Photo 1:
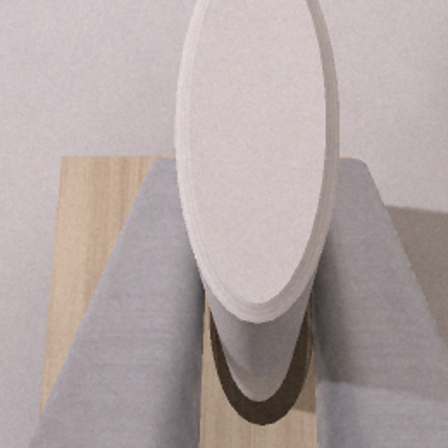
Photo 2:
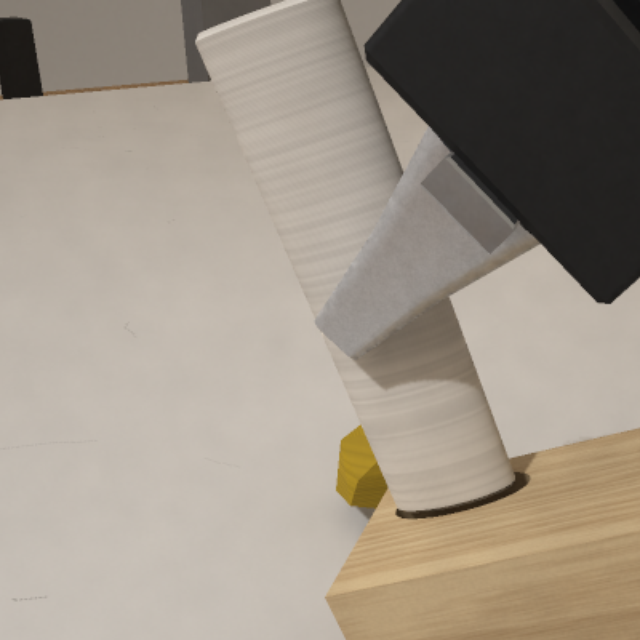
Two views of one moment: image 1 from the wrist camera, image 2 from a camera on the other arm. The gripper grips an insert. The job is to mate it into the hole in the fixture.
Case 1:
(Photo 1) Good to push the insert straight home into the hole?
Yes. It's lined up and straight, so push it straight in.
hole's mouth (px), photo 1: (262, 304)
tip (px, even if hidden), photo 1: (258, 297)
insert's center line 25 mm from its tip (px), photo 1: (258, 271)
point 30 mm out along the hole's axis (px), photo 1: (262, 272)
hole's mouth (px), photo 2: (462, 495)
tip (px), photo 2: (457, 496)
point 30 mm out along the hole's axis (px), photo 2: (412, 371)
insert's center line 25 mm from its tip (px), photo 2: (416, 394)
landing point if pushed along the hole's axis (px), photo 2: (457, 497)
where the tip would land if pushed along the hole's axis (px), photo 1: (258, 297)
